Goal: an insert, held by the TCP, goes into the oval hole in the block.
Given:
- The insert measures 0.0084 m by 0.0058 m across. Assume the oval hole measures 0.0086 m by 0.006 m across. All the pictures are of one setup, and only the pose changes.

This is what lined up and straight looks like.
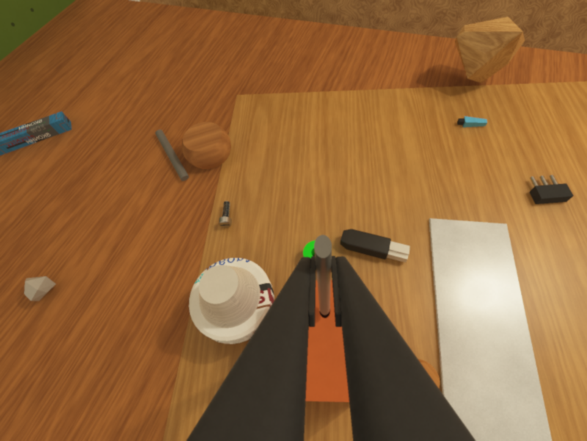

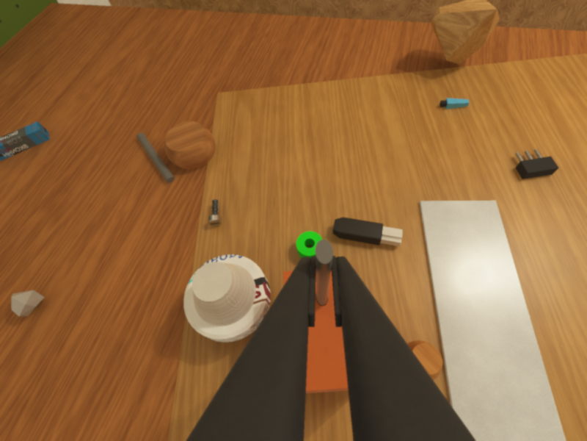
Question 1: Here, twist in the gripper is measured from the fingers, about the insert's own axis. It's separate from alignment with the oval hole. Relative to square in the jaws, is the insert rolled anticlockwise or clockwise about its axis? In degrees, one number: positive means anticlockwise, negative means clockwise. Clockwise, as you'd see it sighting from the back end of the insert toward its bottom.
5
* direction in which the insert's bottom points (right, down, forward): [0.07, 0.42, 0.91]
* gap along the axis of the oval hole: 1 mm

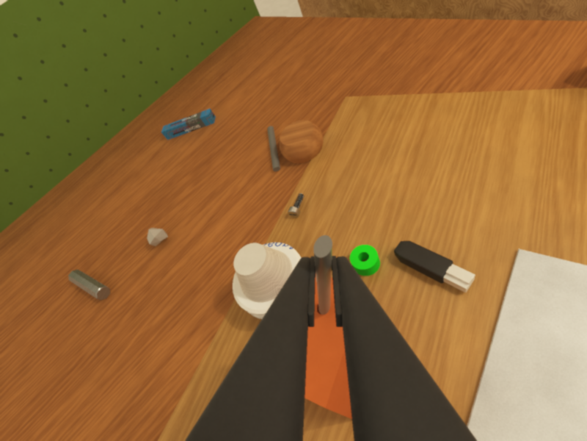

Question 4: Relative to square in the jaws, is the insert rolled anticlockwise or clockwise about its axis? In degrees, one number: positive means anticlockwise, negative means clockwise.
-22
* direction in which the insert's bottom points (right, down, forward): [0.09, 0.49, 0.86]
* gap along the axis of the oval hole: 1 mm

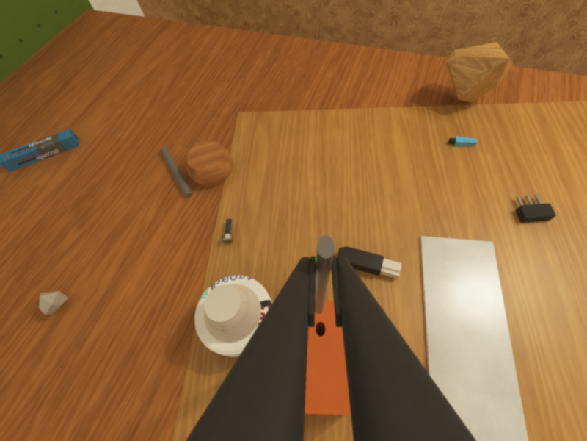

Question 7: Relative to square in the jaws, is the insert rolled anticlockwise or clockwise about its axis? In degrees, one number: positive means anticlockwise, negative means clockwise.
0
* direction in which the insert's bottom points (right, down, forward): [0.04, 0.49, 0.87]

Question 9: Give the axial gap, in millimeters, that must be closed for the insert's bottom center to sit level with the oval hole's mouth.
Can't tell exactly from nearly end-on: probably 21 to 42 mm. A look from the side would help.

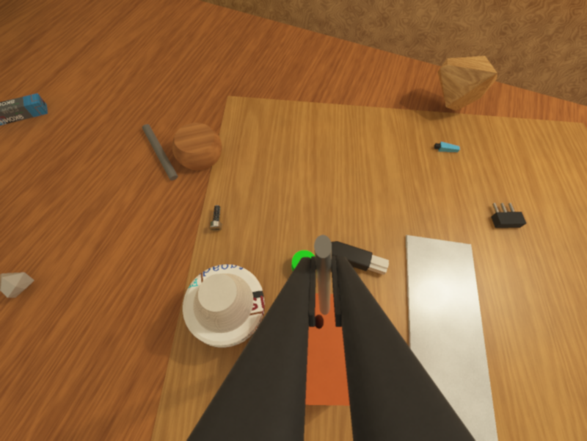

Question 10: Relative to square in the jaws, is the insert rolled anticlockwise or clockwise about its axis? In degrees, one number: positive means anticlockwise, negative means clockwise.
0
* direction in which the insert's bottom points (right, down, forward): [0.09, 0.49, 0.86]

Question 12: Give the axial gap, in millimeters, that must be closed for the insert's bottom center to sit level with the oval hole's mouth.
Can't tell exactly from nearly end-on: probably 20 to 41 mm. A look from the side would help.

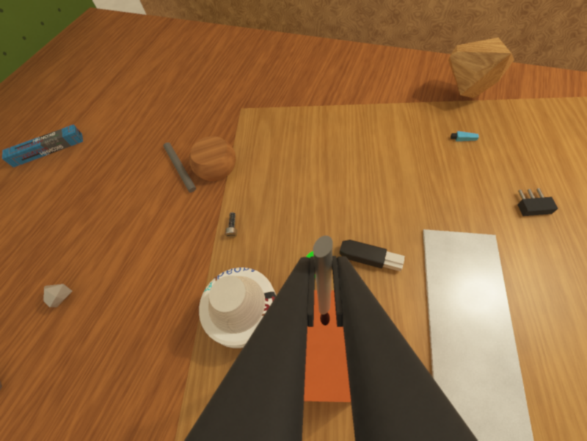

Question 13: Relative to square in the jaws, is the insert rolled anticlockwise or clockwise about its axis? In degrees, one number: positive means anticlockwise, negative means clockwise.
-30
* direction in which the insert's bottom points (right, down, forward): [0.09, 0.49, 0.86]

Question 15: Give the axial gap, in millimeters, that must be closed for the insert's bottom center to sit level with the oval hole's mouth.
Can't tell exactly from nearly end-on: probably 19 to 40 mm. A look from the side would help.

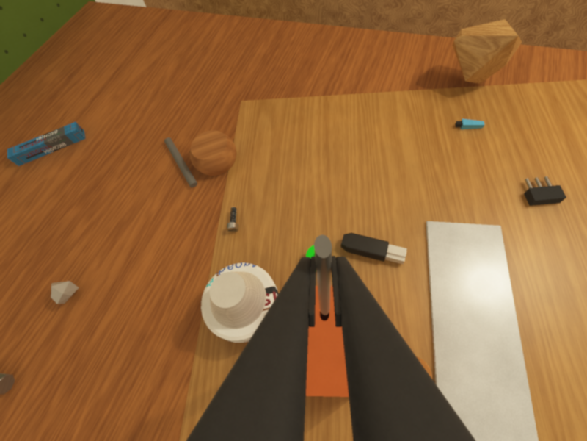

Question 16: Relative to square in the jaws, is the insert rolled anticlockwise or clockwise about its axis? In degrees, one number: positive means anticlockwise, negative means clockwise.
5
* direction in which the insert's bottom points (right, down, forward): [0.09, 0.49, 0.86]

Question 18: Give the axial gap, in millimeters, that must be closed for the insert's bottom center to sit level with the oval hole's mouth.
Can't tell exactly from nearly end-on: probably 17 to 39 mm. A look from the side would help.

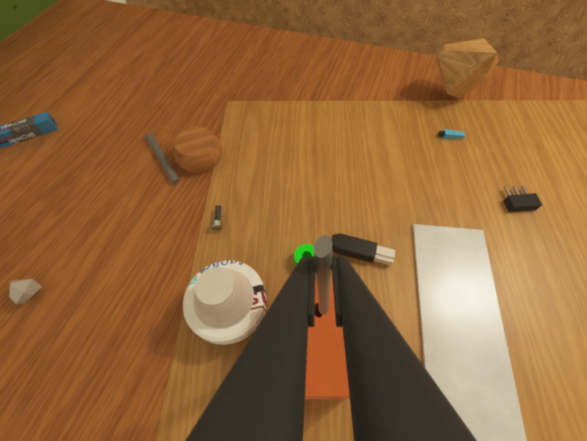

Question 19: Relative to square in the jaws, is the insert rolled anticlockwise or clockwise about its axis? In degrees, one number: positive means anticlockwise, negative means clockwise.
-20
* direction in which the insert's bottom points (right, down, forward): [0.09, 0.49, 0.86]
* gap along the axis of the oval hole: 15 mm
